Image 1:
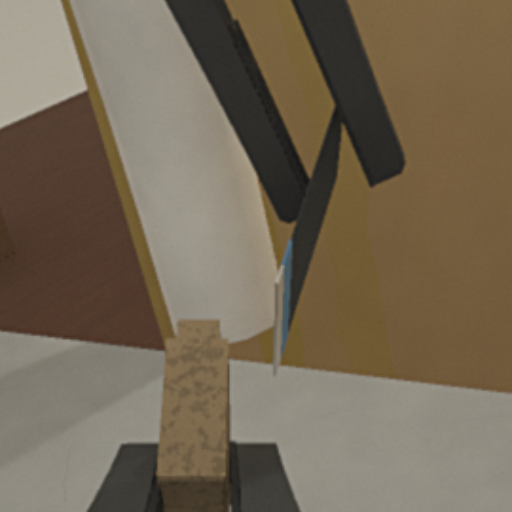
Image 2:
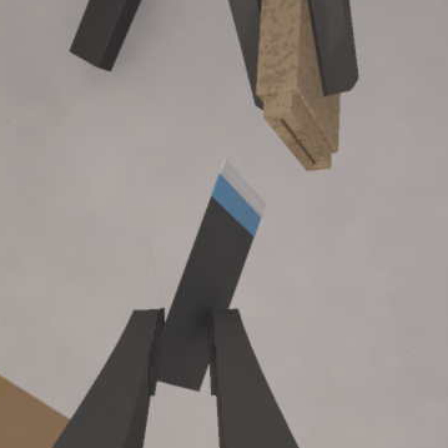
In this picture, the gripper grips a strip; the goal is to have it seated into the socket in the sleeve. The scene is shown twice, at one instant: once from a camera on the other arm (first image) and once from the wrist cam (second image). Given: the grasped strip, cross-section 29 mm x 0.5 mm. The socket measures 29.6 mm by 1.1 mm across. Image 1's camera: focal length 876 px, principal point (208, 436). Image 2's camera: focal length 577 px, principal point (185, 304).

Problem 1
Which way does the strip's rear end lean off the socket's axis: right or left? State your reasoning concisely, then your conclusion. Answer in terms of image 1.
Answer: Tip at (275, 333)
50 mm back along its center line: (335, 147)
If it were straight, that would be at (272, 157)
The difference has a component of 61.2 px right
At about 4.67 px/mm, that's 61.2 / 4.67 = 13.1 mm
Its rear end leans asin(13.1 / 50) = 15° that way, so its tip points left
Final answer: right

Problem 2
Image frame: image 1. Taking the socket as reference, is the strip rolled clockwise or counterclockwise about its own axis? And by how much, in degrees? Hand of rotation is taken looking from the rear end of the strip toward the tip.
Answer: 0°

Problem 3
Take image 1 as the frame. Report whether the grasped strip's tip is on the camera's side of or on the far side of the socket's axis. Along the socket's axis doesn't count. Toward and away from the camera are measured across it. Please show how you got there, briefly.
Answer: Image 1: tip at (275, 333), socket at (203, 384)
Image 2: tip at (246, 183), socket at (300, 145)
Let g be the gap along the axis, d the offset away from image 1's camera, and s the offset to the right in image 1
s ≈ 13.2 mm
In image 1 it looks 10.0 mm out along the axis: 0.8 g - 0.6 d + 0.03 s = 10.0
In image 2 it looks 9.8 mm out along the axis: 0.91 g + 0.39 d + 0.14 s = 9.8
Solving: g = 9.9 mm, d = -2.8 mm
Final answer: camera's side

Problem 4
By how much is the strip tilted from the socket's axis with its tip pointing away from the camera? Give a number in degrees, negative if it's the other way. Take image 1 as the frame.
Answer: 5

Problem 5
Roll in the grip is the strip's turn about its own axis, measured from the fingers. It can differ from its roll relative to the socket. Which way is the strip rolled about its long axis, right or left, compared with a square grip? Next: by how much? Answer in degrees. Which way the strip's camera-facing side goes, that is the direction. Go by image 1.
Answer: 28° right
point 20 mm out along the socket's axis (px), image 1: (206, 302)
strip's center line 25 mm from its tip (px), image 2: (215, 271)
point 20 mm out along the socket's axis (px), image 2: (296, 219)
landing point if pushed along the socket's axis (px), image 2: (249, 148)
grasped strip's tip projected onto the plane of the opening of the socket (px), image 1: (276, 375)

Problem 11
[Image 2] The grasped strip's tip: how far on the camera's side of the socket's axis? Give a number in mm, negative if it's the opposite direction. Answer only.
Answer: -2.4

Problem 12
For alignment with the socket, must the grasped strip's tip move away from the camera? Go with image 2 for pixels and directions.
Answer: no

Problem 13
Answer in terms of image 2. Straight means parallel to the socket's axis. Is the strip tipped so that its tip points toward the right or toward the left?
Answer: Its tip points toward the right.

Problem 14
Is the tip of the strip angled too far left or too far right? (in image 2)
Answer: Too far right
